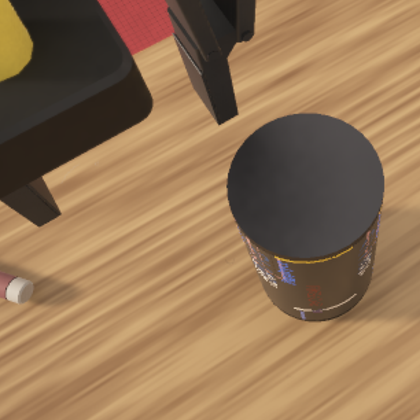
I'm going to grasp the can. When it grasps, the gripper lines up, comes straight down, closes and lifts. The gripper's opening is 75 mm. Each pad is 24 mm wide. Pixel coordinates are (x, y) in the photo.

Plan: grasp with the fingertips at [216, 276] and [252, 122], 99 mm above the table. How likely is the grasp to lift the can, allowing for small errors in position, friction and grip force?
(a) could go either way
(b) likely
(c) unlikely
a
